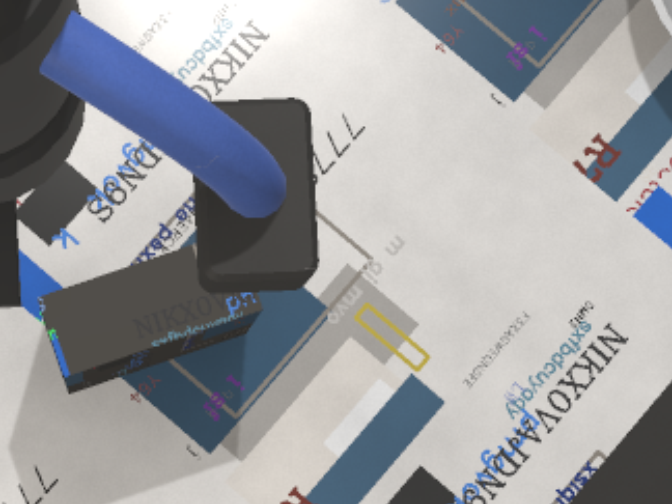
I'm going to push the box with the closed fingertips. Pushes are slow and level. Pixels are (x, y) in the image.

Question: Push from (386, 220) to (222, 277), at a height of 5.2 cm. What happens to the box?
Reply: It slides along with almost no turn.
